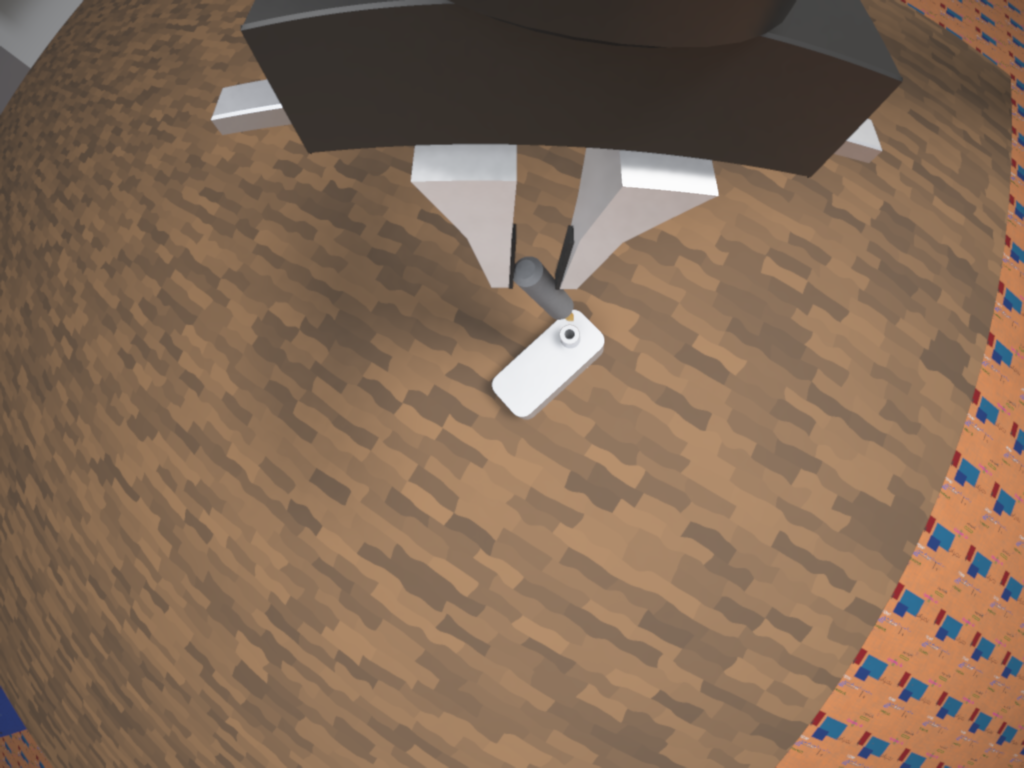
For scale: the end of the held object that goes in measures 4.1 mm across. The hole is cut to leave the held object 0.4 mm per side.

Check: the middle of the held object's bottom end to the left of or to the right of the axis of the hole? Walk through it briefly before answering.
Tip at (573, 320), hole at (569, 334)
Gap along the axis ≈ 16.9 mm
Pushed straight in, it lands at (574, 331)
Its miss has a component of 5.7 px to the right
Scale that way ≈ 2.18 px/mm
Offset = 5.7 / 2.18 = 2.6 mm
=> Right
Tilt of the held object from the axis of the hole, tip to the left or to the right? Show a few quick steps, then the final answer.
Tip at (573, 320)
50 mm back along its center line: (536, 281)
If it were straight, that would be at (565, 277)
The difference has a component of 29.5 px to the left
At about 3.0 px/mm, that's 29.5 / 3.0 = 9.8 mm
Its tail end leans asin(9.8 / 50) = 11° that way, so its tip points to the right
=> Right
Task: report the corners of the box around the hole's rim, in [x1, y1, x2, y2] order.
[564, 329, 575, 339]
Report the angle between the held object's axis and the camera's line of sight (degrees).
21
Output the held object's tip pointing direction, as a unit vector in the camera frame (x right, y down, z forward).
[0.36, 0.15, 0.92]
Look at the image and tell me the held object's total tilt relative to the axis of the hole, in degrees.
11
